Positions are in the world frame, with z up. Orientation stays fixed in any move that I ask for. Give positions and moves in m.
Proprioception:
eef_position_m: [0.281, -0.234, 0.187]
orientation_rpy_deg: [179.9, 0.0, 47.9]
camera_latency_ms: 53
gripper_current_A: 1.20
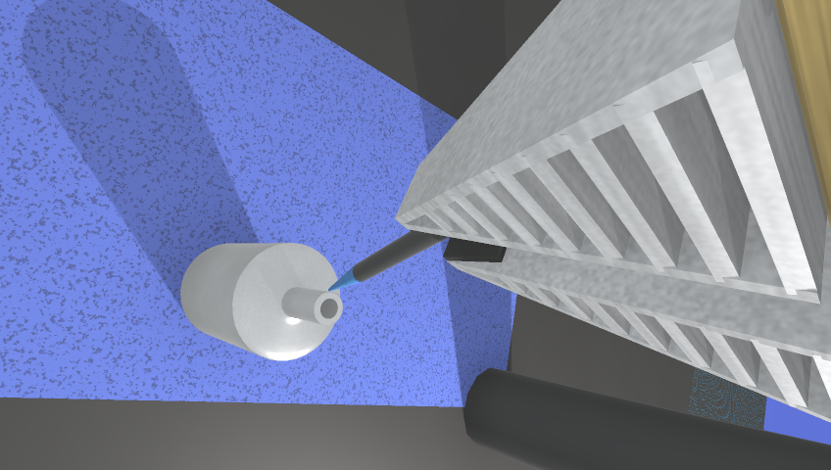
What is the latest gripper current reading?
1.20 A
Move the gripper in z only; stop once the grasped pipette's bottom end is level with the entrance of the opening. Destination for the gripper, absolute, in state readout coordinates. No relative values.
[0.281, -0.234, 0.170]
